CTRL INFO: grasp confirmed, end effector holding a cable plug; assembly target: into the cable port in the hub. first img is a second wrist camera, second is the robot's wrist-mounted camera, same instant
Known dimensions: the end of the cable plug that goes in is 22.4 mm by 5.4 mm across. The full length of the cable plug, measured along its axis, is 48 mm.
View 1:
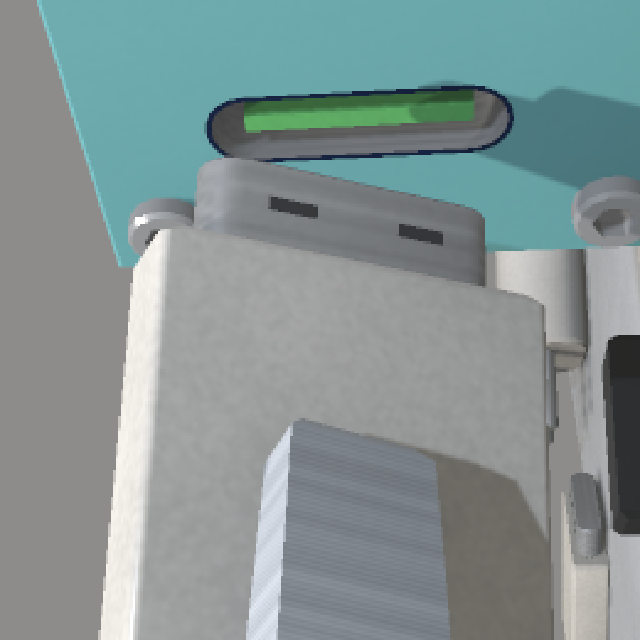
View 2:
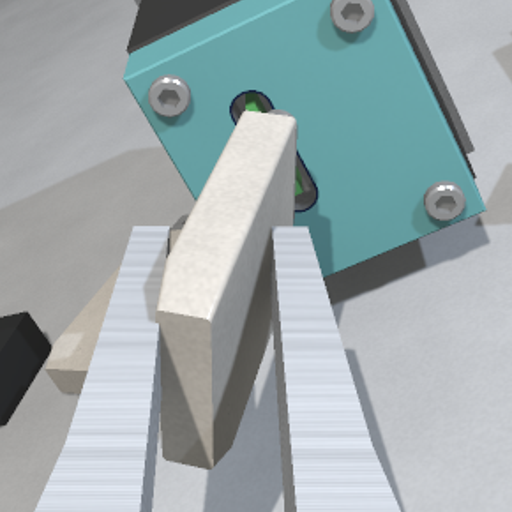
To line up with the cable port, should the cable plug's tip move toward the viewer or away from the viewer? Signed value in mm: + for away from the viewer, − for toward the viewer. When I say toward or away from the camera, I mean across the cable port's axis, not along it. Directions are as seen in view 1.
0.8

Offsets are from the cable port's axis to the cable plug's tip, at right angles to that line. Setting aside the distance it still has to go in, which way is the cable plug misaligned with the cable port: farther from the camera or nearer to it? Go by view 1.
Nearer

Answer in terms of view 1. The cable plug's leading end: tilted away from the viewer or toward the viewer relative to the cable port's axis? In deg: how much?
toward, 15°

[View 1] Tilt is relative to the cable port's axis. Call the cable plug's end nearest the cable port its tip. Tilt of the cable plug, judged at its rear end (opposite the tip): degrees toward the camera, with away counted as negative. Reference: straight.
-15°

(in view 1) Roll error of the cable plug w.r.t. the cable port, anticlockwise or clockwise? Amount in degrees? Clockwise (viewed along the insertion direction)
clockwise, 28°

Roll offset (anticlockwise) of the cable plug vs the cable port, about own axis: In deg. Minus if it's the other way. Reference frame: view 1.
-28
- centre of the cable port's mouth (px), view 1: [358, 125]
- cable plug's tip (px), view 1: [344, 197]
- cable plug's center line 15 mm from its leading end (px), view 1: [338, 386]
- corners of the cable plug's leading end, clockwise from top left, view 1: [213, 148], [496, 210], [463, 240], [190, 183]
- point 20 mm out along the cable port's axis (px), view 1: [352, 325]
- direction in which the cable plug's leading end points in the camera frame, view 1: [0.05, -0.92, 0.38]
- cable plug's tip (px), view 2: [278, 171]
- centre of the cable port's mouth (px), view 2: [274, 153]
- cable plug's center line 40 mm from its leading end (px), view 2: [205, 345]
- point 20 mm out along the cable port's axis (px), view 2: [278, 215]
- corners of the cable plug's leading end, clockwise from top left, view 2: [262, 107], [298, 112], [294, 232], [261, 226]
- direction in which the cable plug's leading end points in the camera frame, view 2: [0.26, -0.48, 0.84]
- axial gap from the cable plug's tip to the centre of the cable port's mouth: 8.5 mm
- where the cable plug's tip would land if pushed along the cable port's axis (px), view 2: [277, 147]
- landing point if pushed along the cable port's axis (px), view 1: [347, 117]

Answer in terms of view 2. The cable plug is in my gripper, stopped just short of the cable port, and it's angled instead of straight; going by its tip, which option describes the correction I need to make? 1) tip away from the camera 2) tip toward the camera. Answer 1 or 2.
1

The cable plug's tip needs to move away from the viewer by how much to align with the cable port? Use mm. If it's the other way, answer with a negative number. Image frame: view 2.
1.0

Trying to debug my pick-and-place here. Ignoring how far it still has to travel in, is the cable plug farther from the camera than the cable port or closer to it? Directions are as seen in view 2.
Closer
